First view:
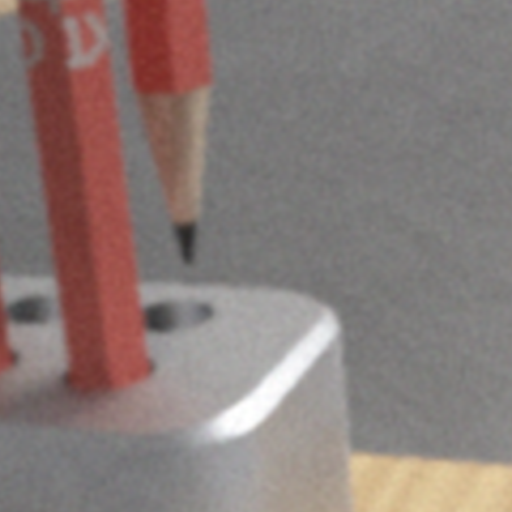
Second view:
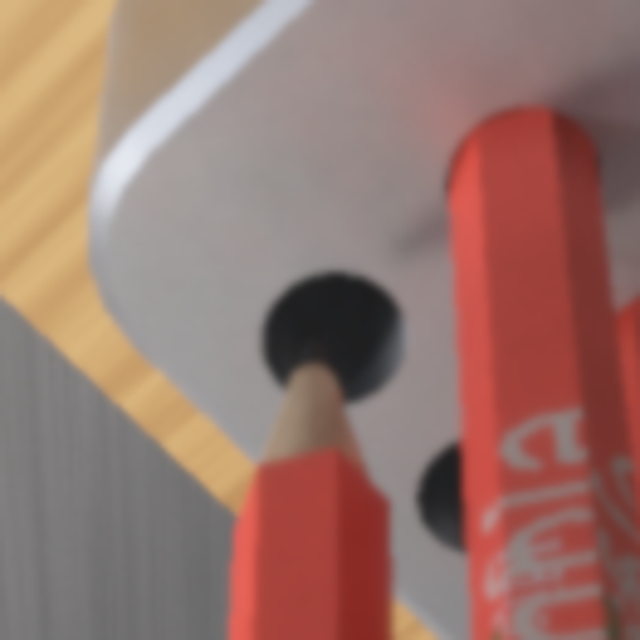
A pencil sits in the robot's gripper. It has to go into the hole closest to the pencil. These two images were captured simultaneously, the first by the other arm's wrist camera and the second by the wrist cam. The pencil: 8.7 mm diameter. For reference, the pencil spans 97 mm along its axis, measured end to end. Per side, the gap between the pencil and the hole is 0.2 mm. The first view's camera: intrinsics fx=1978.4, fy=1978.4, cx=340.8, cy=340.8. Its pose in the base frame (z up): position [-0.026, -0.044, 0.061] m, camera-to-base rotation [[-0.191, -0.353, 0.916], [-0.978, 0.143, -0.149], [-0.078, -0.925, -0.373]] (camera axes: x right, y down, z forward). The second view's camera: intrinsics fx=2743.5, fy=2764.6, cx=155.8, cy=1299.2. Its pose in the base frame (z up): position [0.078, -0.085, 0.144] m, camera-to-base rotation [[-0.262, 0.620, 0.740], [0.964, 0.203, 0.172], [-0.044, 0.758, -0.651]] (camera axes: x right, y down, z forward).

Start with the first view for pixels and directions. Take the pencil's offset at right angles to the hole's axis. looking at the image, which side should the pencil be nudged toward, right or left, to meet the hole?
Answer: left

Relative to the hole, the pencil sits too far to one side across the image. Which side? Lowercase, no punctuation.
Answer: right

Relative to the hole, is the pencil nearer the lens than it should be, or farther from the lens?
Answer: Nearer

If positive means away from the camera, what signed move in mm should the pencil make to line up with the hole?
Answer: +3 mm

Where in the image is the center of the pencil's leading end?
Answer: x=188, y=262

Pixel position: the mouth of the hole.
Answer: x=170, y=315

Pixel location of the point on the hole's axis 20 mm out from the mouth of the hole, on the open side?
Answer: x=148, y=127

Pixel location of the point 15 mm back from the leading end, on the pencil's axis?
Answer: x=174, y=119

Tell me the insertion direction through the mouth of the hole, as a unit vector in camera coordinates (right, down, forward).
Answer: [0.08, 0.92, 0.37]

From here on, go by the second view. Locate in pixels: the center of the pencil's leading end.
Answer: x=313, y=346

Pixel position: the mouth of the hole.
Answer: x=333, y=340

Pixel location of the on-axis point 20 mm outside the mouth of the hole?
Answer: x=333, y=529

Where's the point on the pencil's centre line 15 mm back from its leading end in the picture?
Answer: x=312, y=480

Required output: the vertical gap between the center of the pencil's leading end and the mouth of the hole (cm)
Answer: 0.6

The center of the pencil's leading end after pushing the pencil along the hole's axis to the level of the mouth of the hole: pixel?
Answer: x=314, y=288

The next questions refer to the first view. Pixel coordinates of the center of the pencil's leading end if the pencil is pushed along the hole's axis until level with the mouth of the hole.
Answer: x=195, y=322
